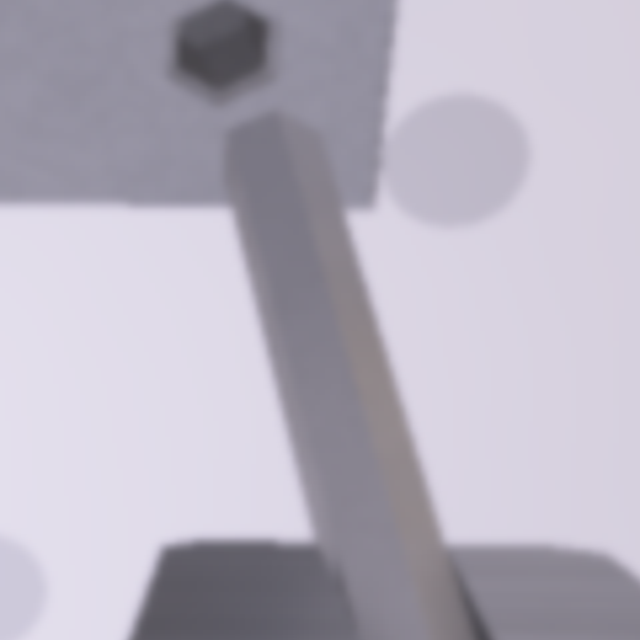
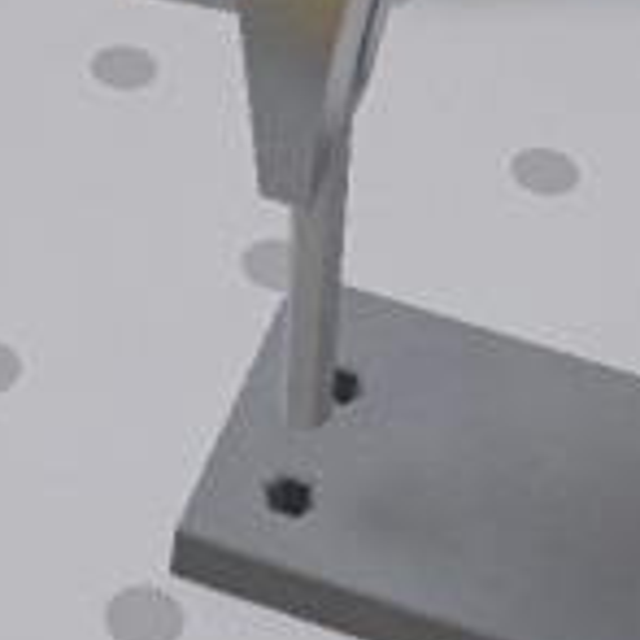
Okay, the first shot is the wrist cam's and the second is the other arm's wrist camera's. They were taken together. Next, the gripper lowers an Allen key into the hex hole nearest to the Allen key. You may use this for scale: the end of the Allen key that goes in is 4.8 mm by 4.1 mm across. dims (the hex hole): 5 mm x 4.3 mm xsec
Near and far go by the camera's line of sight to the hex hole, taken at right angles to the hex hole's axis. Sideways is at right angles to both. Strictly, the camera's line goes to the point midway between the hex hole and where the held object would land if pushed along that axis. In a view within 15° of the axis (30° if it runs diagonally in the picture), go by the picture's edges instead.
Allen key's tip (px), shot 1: (270, 151)
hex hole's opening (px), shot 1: (224, 48)
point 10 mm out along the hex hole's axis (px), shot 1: (265, 138)
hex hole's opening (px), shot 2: (291, 494)
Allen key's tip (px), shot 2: (305, 415)
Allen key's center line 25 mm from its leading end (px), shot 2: (318, 202)
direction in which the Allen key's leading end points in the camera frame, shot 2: [0.03, 0.74, 0.67]
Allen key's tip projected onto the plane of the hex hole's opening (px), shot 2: (291, 494)
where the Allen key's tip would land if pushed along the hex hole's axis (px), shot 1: (223, 48)

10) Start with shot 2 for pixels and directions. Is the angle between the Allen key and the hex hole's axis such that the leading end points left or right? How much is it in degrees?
right, 4 deg

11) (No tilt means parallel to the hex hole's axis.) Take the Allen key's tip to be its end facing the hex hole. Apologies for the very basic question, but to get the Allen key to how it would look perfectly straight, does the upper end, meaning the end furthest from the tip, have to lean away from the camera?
No

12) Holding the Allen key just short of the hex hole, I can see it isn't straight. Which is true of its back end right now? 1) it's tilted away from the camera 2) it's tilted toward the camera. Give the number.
1

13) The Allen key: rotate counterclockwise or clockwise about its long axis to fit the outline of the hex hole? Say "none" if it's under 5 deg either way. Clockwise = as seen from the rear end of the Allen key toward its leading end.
none
